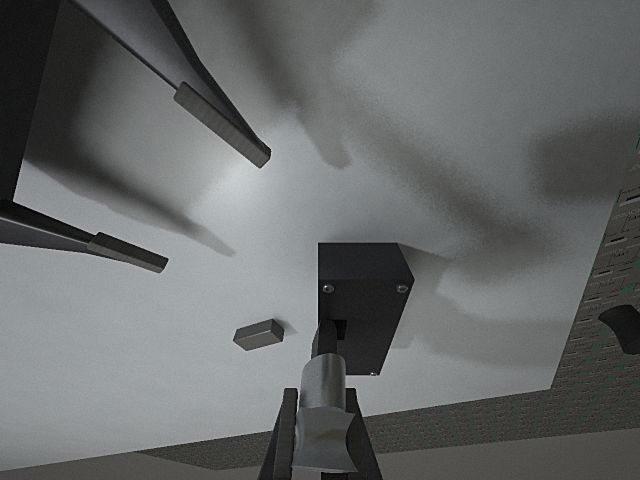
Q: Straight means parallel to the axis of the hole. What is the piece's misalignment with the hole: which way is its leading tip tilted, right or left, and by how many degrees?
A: Right, 4 degrees
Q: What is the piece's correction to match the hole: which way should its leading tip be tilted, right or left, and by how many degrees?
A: Left, 4 degrees
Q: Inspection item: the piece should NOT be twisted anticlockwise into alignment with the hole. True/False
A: False
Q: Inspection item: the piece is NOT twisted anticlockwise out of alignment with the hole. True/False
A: True
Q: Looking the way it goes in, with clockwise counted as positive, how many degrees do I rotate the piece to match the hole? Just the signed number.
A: -12
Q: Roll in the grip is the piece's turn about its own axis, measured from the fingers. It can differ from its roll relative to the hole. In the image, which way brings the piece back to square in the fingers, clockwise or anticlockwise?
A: anticlockwise
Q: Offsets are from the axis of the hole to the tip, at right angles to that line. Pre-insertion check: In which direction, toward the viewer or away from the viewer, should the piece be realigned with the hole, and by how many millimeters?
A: Away from the viewer, 10.4 mm
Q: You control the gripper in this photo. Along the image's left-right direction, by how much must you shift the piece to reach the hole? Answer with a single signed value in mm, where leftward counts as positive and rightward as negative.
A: -7.3 mm
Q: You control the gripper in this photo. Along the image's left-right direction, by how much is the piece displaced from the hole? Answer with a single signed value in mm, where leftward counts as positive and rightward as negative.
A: +7.3 mm
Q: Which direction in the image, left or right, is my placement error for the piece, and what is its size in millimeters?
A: Left, 7.3 mm
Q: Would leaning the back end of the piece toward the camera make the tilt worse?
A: No
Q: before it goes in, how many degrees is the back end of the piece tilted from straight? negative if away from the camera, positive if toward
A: -5°
